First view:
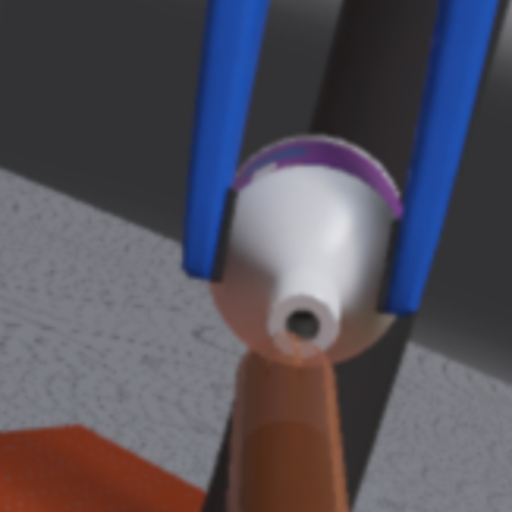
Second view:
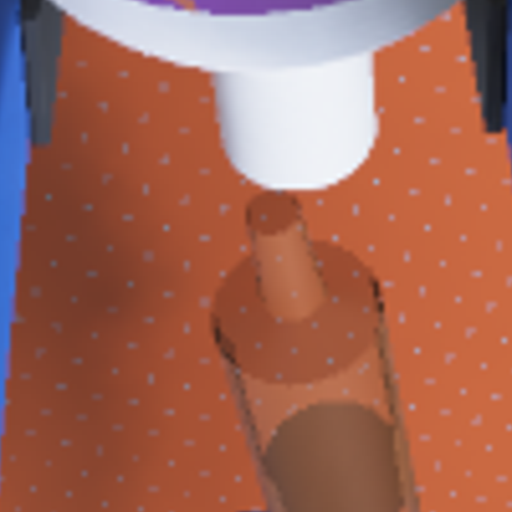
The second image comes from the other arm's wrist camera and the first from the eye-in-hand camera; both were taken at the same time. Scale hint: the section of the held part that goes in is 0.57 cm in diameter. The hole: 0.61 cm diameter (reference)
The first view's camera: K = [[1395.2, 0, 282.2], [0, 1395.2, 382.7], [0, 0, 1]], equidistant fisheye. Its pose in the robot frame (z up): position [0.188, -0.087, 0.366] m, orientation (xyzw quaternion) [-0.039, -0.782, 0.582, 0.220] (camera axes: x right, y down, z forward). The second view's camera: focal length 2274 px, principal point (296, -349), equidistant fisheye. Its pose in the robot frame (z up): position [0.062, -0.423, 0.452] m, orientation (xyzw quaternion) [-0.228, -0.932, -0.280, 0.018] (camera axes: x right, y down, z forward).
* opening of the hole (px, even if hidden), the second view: (298, 131)
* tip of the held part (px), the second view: (273, 212)
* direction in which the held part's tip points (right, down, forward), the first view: [-0.01, -0.40, 0.92]
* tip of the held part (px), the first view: (283, 343)
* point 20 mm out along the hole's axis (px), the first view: (298, 367)
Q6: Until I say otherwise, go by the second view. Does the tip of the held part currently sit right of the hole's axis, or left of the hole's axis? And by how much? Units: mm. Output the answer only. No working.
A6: left, 3 mm
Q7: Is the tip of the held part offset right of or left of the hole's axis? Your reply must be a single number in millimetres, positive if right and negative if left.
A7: -3
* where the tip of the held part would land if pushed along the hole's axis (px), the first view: (286, 322)
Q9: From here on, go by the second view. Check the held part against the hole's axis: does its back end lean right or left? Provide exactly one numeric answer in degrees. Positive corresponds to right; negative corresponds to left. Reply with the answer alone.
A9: 3
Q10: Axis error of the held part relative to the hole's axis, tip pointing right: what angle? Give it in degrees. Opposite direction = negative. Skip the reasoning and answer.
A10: -3
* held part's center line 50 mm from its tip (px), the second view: (339, 485)
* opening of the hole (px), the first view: (302, 326)
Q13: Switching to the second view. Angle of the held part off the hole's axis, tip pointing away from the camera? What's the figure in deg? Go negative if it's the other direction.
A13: -1
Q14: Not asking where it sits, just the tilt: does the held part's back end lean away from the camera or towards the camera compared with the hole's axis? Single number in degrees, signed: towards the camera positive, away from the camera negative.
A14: -1
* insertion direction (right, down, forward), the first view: [0.04, -0.36, 0.93]
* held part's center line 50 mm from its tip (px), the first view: (287, 485)
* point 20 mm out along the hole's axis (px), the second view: (314, 273)
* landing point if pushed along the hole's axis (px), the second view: (263, 135)
